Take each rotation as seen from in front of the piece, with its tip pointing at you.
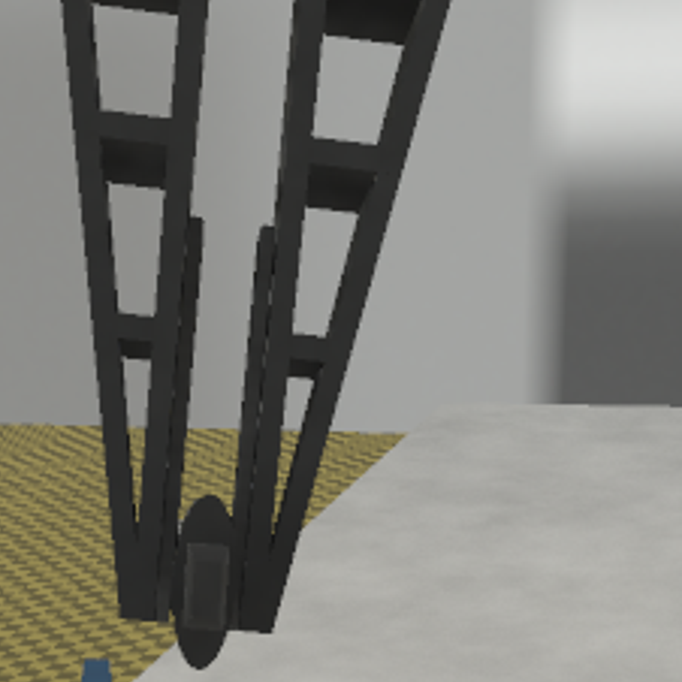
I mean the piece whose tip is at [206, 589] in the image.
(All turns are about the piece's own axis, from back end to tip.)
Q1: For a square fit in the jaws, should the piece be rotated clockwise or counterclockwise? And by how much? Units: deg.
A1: 1° clockwise
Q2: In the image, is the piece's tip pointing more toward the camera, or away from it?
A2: toward
